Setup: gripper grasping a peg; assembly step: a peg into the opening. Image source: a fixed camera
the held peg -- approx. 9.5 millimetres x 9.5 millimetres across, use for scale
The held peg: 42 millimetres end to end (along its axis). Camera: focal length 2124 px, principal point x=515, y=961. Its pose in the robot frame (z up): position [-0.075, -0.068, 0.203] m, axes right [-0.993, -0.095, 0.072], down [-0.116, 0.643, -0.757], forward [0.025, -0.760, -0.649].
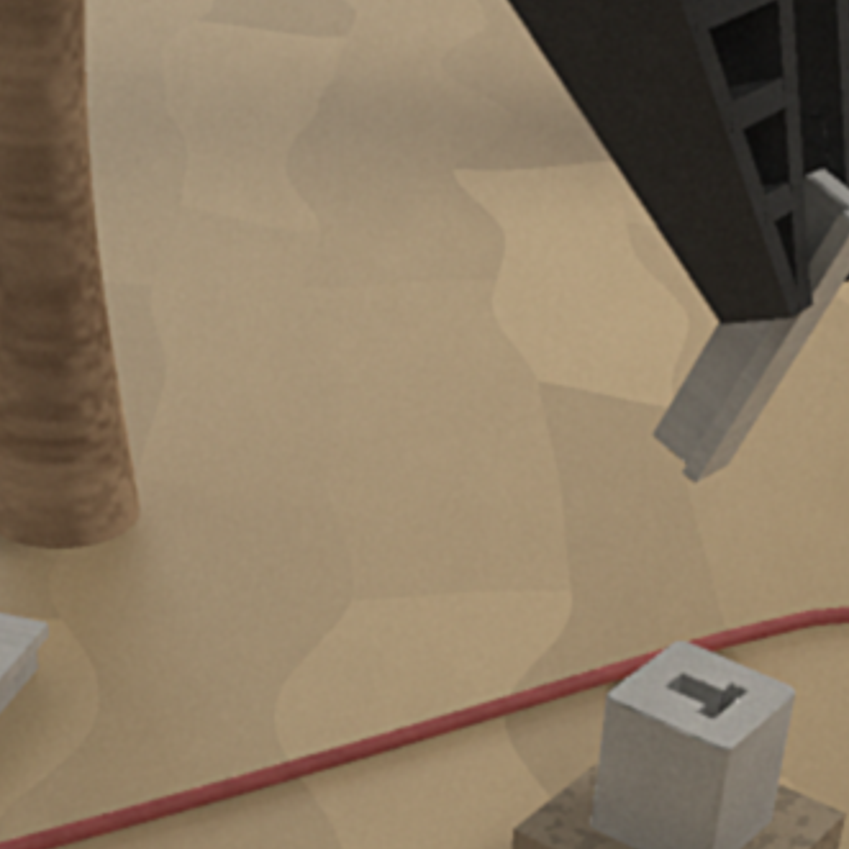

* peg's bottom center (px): x=684, y=454
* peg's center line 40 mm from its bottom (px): x=837, y=204
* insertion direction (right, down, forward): [-0.07, 0.76, 0.65]
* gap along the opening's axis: 35 mm
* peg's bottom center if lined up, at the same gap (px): x=735, y=472
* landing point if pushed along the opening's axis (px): x=655, y=672

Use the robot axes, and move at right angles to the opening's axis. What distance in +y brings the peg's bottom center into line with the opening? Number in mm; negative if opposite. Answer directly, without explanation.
4

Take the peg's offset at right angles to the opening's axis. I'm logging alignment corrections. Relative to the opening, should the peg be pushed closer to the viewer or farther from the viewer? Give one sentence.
It should be pushed closer to the viewer.

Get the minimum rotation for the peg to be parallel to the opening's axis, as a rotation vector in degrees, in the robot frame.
[4, 21, 0]

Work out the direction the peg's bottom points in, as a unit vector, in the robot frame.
[0.36, -0.07, -0.93]

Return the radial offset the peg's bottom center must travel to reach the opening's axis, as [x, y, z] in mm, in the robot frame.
[-7.0, 3.6, 0.0]

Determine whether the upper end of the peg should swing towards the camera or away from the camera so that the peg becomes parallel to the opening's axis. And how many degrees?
away, 4 deg

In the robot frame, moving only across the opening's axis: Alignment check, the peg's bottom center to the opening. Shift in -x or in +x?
-x

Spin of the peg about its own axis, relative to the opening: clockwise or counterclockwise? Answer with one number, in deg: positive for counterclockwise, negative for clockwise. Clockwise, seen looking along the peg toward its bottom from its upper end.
1

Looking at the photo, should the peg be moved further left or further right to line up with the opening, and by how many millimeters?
Further right, 7 mm

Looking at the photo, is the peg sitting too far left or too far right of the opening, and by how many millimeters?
Too far left, 7 mm

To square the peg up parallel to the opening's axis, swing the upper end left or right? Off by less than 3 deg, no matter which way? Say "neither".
left

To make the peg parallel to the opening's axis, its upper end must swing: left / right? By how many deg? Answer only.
left, 21 deg
